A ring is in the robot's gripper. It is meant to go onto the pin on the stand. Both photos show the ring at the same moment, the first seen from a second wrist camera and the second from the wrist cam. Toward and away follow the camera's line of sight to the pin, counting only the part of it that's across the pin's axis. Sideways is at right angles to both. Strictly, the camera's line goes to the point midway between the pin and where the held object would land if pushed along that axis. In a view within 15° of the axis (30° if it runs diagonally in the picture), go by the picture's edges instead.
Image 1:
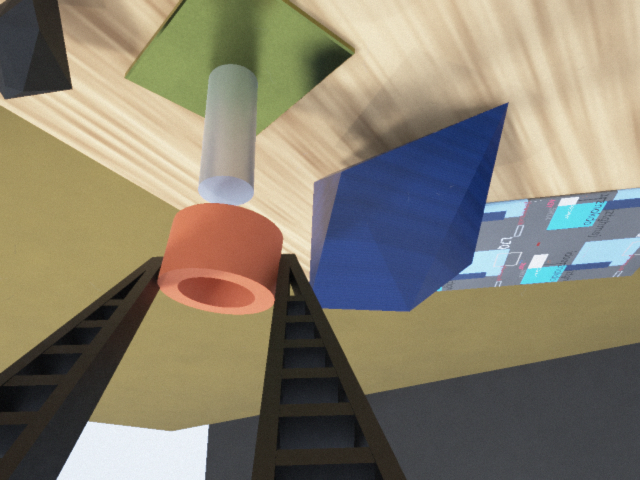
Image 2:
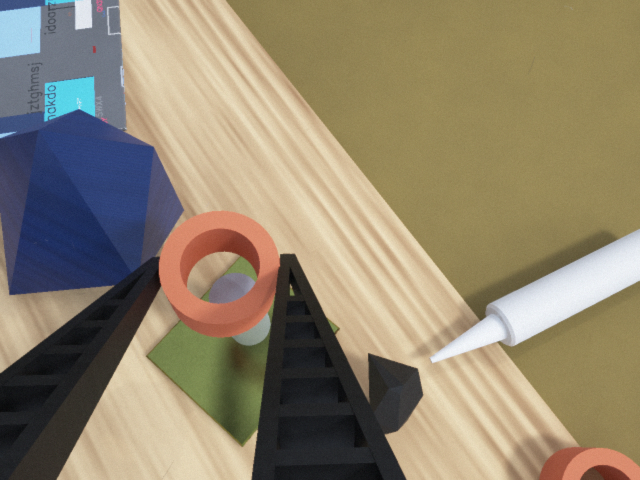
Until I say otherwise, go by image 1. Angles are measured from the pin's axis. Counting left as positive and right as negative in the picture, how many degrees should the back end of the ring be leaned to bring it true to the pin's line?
-7°

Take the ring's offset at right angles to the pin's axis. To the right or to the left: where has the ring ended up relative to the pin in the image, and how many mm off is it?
To the right, 1.4 mm

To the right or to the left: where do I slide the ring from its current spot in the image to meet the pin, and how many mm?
To the left, 1.4 mm

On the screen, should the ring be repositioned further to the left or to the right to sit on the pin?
It should be repositioned further to the left.
